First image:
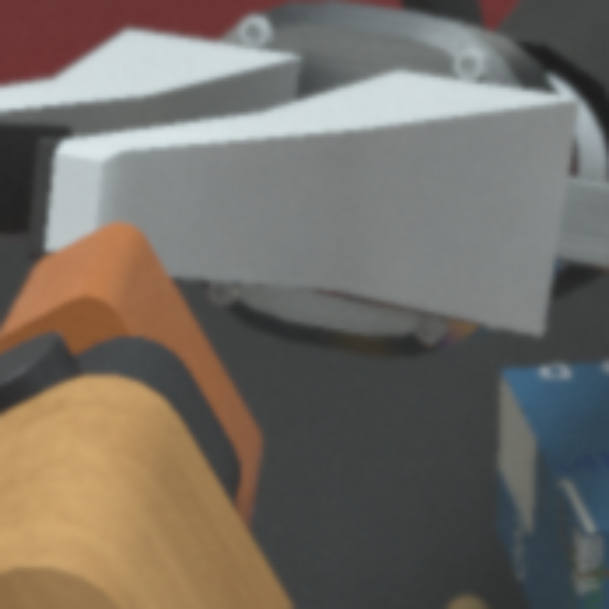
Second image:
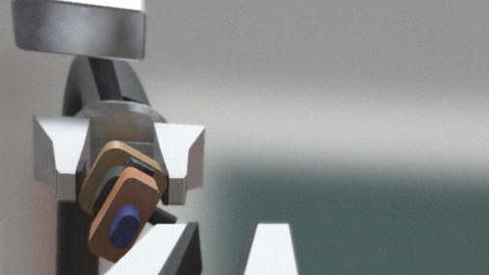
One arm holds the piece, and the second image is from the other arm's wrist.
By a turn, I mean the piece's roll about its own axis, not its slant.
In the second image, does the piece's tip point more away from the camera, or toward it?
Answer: Toward
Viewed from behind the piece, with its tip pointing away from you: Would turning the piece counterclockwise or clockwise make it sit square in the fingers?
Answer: Clockwise
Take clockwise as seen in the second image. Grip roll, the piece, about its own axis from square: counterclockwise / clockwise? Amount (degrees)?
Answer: 28 degrees clockwise
